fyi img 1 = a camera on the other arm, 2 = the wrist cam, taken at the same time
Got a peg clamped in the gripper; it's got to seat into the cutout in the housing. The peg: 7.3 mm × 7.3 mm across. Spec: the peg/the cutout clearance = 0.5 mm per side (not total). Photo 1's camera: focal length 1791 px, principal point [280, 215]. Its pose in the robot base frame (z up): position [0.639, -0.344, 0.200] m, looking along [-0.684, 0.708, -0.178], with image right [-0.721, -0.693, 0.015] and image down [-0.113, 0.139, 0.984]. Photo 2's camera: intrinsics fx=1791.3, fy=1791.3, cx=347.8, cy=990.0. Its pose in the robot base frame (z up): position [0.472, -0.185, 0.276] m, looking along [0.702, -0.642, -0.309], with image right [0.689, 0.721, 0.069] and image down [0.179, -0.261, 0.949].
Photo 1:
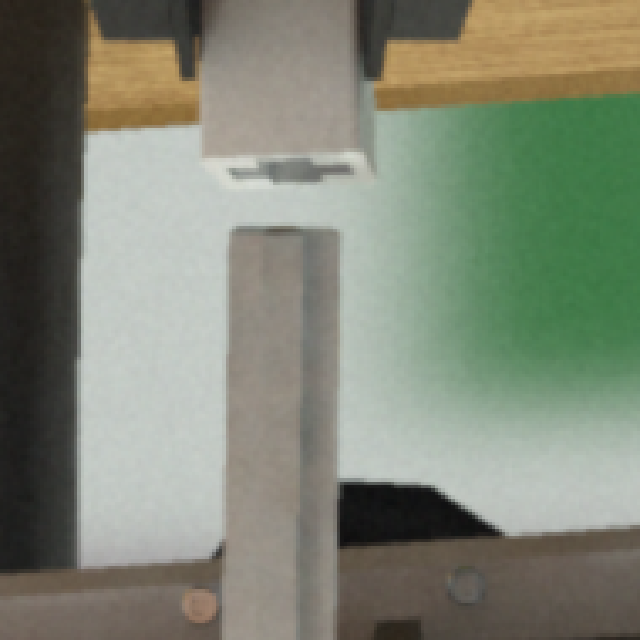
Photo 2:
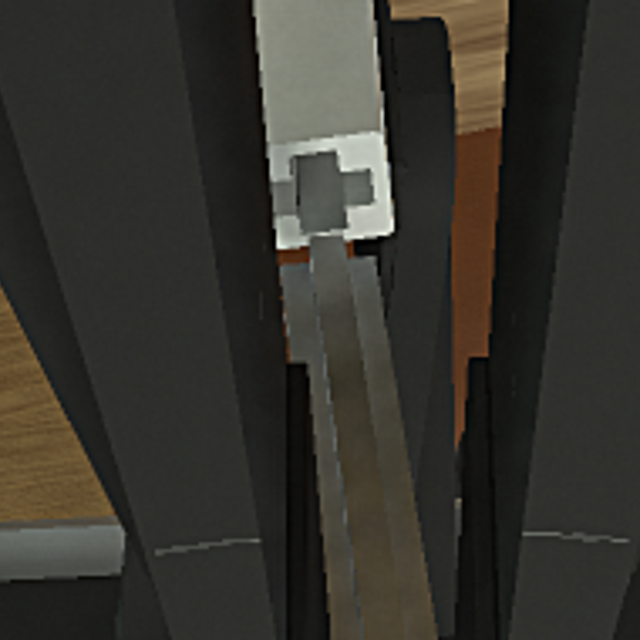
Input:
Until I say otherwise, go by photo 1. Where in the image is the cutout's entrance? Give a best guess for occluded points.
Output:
[291, 171]
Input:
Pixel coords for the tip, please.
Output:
[285, 226]
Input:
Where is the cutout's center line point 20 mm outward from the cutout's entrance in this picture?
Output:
[296, 467]
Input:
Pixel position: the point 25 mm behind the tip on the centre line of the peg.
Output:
[279, 605]
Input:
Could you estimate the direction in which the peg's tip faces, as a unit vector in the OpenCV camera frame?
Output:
[0.02, -1.00, 0.00]
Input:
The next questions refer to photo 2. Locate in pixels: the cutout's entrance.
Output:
[318, 193]
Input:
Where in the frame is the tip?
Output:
[327, 270]
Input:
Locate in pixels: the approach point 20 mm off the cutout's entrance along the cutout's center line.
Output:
[336, 416]
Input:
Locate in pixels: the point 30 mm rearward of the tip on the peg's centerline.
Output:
[370, 567]
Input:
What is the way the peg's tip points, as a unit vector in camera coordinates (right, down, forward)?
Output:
[-0.11, -0.88, 0.47]
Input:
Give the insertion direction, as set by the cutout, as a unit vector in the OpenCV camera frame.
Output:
[-0.07, -0.95, 0.31]
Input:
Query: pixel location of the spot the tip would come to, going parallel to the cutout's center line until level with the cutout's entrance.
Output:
[323, 224]
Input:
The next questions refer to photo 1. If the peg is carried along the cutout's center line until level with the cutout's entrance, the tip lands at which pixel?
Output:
[284, 161]
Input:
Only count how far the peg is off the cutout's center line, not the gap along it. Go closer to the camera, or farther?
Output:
Farther.
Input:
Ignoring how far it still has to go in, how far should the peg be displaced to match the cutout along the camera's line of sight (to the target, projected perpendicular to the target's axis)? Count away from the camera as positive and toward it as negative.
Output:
+3 mm
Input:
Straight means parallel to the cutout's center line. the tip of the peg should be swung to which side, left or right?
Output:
left
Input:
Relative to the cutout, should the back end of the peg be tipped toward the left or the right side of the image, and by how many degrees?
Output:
Toward the right side, 2 degrees
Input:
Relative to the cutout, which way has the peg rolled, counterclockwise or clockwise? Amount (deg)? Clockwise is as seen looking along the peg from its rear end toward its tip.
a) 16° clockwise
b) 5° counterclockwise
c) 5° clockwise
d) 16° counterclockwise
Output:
c
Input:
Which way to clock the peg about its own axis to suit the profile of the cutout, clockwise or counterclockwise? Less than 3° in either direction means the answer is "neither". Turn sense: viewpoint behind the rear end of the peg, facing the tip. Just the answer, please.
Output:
counterclockwise
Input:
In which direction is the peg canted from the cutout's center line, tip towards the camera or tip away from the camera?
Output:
towards
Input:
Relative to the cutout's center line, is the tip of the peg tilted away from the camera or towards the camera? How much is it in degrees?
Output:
towards, 10°
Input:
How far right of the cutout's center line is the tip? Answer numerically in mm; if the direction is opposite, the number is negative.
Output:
0
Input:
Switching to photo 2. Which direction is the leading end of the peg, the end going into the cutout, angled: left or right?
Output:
left
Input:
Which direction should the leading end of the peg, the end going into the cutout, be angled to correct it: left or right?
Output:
right
